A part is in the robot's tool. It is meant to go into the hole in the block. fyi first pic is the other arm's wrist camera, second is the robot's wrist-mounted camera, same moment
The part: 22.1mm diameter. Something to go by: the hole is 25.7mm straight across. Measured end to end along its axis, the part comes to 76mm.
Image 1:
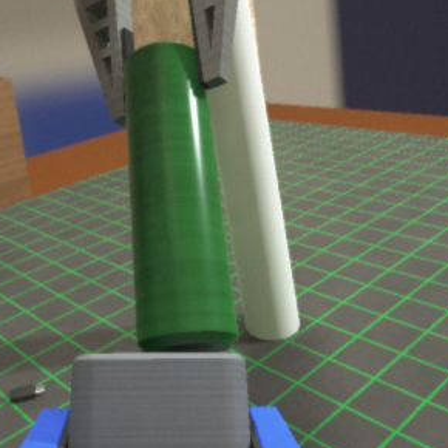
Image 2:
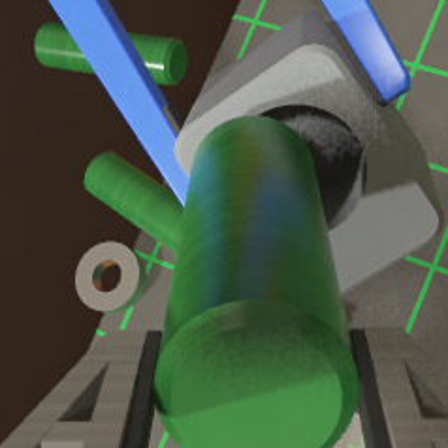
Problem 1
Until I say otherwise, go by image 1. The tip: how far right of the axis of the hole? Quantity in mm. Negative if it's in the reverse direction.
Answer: 6.1

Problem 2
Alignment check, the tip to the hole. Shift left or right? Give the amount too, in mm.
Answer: Left, 6.1 mm

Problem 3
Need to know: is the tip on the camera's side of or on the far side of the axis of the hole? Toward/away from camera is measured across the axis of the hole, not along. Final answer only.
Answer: Camera's side

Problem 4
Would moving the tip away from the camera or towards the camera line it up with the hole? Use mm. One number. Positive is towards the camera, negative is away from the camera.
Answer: -4.9

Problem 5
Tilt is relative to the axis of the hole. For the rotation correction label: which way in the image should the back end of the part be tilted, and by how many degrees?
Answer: Right, 4°

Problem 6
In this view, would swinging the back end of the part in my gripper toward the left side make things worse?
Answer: Yes

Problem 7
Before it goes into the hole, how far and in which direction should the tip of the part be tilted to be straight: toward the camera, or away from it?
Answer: 2° away from the camera

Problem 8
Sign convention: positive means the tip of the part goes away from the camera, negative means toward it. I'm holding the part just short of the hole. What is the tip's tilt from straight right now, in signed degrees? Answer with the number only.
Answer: -2

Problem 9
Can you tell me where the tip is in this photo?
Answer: (188, 350)

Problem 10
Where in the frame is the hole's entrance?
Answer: (160, 361)

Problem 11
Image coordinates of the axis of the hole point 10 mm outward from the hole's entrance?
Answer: (160, 314)

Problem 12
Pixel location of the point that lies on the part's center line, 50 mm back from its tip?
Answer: (170, 144)

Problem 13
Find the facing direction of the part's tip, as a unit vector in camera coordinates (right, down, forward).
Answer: [0.07, 0.86, -0.50]

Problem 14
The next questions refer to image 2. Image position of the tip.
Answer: (252, 172)

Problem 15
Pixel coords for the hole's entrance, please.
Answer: (296, 173)

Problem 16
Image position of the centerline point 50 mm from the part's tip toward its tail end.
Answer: (254, 293)

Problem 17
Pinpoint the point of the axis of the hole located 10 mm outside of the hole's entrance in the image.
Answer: (294, 192)

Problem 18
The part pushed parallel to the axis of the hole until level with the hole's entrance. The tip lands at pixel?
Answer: (253, 169)

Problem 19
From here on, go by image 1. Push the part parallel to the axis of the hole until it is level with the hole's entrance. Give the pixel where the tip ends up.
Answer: (188, 359)

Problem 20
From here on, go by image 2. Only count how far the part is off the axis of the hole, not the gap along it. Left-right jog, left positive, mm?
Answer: -7.8 mm
